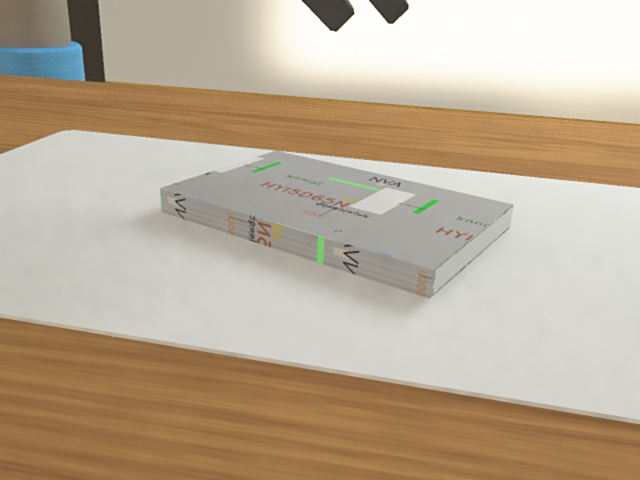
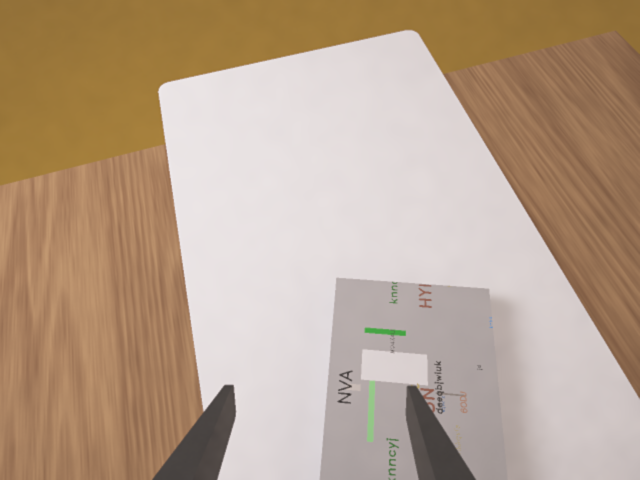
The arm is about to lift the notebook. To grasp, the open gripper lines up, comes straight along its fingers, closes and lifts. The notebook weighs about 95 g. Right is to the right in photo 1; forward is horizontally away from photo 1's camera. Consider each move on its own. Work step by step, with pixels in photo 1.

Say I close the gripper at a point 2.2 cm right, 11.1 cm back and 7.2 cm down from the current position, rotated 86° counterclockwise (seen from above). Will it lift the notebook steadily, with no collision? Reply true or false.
Open fingertips: (376, 252) and (536, 298)
Their height above the table: 1.0 cm
Way in: a finger hits the notebook at (373, 252).
Answer: false

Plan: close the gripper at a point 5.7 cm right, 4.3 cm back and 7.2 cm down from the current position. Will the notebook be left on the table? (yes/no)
Open fingertips: (483, 229) and (517, 191)
Their height above the table: 0.9 cm
Way in: a finger hits the notebook at (461, 220).
Answer: yes

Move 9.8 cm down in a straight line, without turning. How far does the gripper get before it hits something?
Path of the gripper's tip: (374, 19) to (360, 223)
Height above the table: 8.1 cm to -1.7 cm
After 6.7 cm, a finger hits the notebook at (329, 184).
Answer: About 6.7 cm
